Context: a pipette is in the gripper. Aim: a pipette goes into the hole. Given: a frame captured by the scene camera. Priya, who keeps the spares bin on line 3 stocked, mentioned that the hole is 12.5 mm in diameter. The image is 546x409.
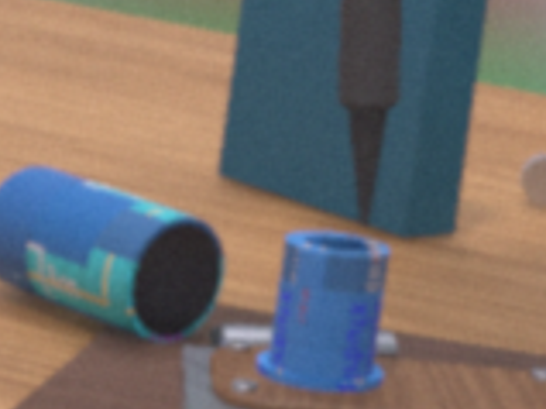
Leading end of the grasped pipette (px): (364, 225)
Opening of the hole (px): (337, 243)
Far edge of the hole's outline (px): (338, 237)
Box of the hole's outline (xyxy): [304, 236, 371, 251]
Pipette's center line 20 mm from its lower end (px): (367, 117)
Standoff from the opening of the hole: 5.1 mm
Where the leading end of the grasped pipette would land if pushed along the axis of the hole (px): (360, 252)
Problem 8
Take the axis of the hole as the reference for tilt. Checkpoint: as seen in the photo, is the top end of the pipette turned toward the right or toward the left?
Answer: left
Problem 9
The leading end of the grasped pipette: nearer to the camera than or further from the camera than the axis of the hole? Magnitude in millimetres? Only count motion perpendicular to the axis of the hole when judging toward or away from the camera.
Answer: Unclear from this view: probably between 11.0 mm nearer and 2.0 mm further. A closer look or another angle would help.
